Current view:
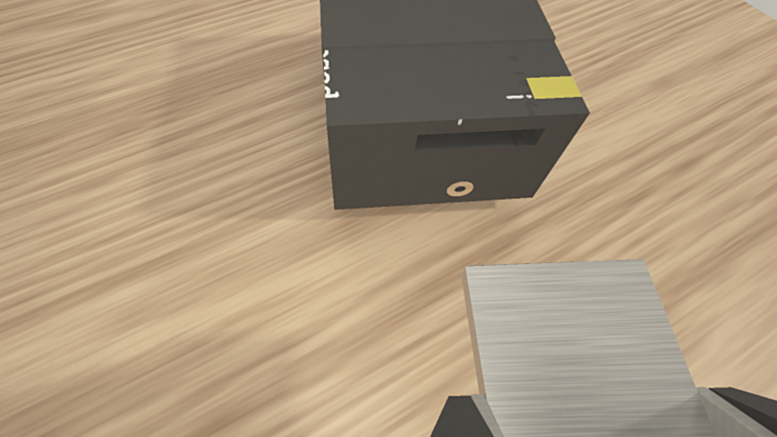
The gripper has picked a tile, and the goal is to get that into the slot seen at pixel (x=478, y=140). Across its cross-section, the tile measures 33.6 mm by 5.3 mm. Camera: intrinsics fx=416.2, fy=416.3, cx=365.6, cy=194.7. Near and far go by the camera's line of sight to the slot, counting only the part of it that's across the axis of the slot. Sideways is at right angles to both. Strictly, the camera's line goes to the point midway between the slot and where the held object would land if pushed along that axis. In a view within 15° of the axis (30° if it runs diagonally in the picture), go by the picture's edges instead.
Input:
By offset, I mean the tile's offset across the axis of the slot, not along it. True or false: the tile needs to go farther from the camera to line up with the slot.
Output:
True
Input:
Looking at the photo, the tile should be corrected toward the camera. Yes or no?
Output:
No
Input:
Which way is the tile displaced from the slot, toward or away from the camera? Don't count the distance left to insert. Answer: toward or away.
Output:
toward
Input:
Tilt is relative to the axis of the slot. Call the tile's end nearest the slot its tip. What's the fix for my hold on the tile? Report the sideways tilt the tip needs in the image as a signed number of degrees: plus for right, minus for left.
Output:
-3°
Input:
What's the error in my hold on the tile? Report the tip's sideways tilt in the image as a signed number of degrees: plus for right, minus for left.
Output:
3°
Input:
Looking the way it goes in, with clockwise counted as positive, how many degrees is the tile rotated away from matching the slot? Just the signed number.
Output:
-4
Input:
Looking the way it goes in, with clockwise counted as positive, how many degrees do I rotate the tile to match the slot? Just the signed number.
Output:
+4
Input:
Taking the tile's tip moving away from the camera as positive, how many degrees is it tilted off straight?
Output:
2°
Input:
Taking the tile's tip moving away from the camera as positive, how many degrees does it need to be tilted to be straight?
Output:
-2°
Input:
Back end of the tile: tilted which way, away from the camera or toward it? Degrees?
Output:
Toward the camera, 2°
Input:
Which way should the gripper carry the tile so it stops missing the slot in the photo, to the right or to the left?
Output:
It should carry it to the left.
